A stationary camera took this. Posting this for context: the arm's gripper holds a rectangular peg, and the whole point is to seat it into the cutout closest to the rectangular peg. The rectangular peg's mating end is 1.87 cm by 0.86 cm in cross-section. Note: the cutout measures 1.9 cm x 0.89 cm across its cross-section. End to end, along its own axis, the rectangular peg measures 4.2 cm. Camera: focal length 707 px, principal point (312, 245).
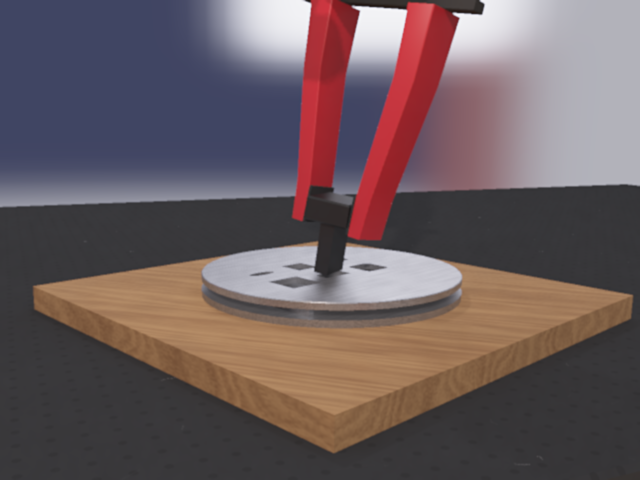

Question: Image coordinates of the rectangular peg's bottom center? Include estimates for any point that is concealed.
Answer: (328, 270)
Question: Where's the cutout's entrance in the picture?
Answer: (333, 274)
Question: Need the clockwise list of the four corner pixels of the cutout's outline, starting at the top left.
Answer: (315, 275), (339, 270), (350, 273), (327, 278)
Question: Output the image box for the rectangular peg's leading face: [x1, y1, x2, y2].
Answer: [313, 265, 342, 275]
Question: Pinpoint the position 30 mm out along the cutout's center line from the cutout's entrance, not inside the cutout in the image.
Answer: (334, 221)
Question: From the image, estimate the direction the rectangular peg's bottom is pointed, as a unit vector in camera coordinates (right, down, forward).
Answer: [-0.14, 0.96, 0.24]
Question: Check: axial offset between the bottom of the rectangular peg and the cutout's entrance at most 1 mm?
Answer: yes
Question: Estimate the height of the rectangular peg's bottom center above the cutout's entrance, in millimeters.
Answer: 1
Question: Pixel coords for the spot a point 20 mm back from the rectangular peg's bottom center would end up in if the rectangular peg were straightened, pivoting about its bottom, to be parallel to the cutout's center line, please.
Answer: (328, 235)
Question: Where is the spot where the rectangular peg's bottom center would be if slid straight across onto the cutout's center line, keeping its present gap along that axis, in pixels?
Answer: (333, 272)
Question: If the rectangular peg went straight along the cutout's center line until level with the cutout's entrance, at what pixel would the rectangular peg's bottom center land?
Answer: (328, 272)
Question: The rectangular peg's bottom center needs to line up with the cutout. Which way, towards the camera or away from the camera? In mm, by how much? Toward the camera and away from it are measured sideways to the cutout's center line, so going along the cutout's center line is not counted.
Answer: Unclear from this view: probably between 8 mm towards and 4 mm away. I'd look again from closer, or from another side.
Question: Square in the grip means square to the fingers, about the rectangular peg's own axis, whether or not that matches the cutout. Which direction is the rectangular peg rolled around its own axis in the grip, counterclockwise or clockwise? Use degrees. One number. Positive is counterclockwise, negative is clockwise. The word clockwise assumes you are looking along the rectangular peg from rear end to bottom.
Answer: +12
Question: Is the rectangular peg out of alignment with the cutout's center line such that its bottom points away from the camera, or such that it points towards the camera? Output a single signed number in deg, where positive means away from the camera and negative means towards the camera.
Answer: +4
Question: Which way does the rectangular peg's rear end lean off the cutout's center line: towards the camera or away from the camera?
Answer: towards
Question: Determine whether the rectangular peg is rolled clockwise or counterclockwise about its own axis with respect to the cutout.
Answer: counterclockwise
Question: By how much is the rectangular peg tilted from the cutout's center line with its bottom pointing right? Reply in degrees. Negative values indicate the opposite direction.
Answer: -7
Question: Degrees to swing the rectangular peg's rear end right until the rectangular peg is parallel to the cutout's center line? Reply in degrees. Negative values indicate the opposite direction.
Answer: -7
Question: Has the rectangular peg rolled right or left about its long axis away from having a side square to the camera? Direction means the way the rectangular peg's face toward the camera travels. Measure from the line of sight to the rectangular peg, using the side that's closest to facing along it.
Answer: left
